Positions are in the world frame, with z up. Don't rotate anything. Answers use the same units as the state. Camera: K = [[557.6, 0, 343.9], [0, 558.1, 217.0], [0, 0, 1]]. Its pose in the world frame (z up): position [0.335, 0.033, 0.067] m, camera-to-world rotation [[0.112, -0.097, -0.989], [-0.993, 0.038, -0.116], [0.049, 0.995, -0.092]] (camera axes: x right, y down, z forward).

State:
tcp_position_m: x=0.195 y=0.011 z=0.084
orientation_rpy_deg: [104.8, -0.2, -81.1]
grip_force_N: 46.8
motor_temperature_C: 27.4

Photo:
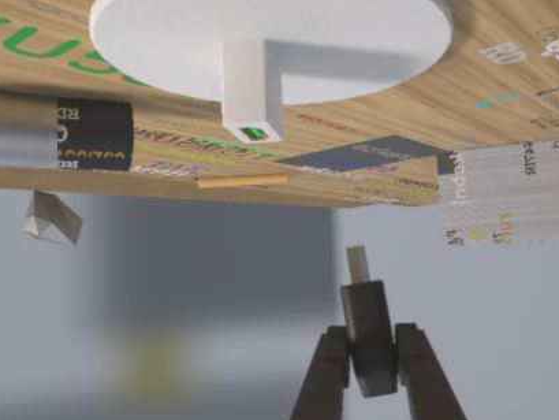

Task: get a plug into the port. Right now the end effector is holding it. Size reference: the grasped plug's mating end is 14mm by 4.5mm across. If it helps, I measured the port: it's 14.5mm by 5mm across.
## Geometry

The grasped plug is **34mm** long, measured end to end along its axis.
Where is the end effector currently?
x=0.195 y=0.011 z=0.084
